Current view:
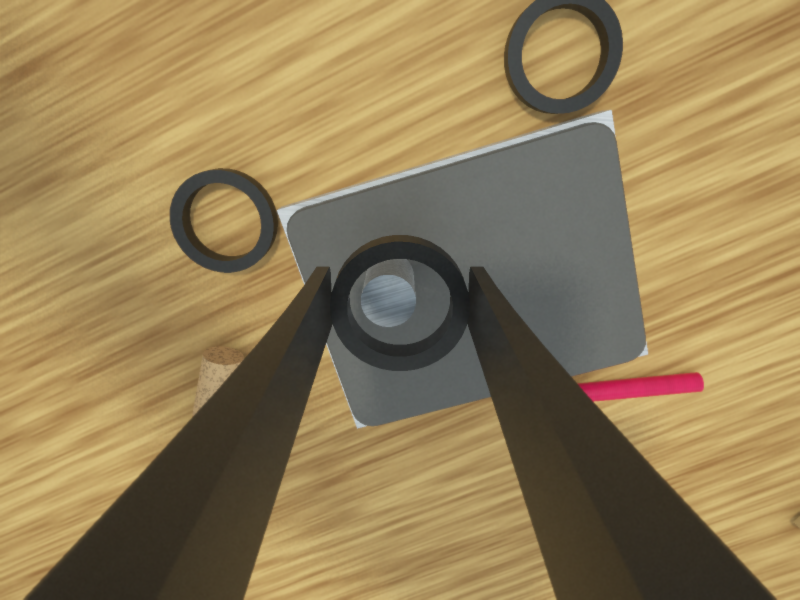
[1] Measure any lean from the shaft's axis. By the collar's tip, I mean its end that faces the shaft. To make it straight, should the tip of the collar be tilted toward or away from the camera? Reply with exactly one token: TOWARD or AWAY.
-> AWAY

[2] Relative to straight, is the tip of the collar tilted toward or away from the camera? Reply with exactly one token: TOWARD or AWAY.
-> TOWARD

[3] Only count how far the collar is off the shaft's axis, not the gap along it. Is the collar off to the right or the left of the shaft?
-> It's off to the right.

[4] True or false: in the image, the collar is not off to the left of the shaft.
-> True

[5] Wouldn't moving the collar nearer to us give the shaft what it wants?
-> No
